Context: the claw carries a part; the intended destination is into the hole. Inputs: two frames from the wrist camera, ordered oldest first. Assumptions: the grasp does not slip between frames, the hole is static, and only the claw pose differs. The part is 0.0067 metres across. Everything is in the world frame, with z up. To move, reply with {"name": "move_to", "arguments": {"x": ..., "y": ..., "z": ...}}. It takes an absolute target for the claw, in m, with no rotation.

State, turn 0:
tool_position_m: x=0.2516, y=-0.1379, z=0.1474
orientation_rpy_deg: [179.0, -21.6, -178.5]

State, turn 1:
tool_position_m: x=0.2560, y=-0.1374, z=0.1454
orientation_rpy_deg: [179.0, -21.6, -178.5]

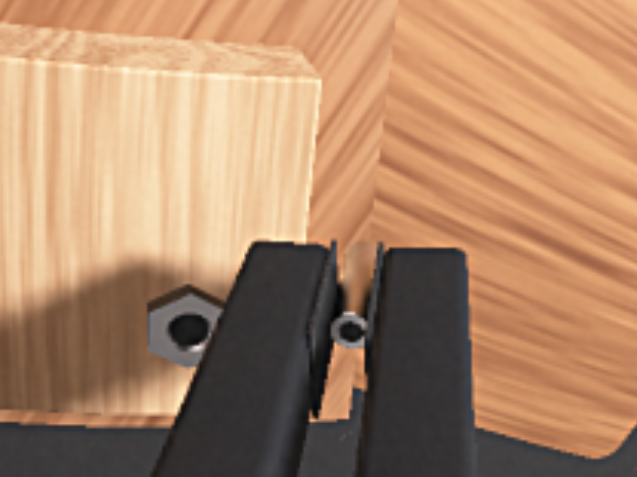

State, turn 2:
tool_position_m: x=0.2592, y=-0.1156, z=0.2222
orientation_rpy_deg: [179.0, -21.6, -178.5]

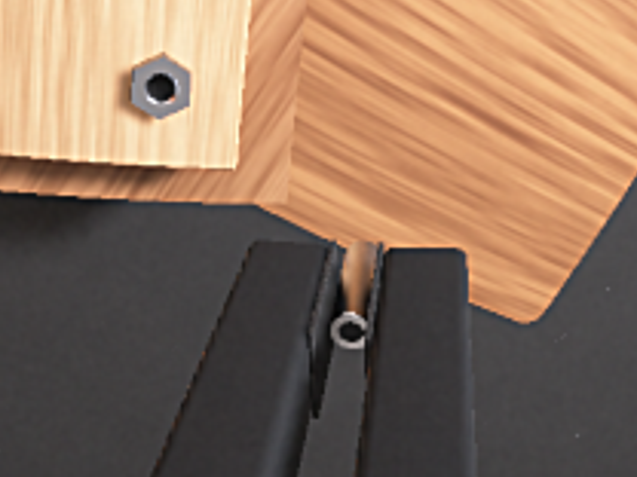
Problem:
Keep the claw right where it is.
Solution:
{"name": "move_to", "arguments": {"x": 0.2592, "y": -0.1156, "z": 0.2222}}

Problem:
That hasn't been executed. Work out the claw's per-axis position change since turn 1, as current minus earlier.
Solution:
x=0.0032, y=0.0218, z=0.0768

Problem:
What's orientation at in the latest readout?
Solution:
[179.0, -21.6, -178.5]
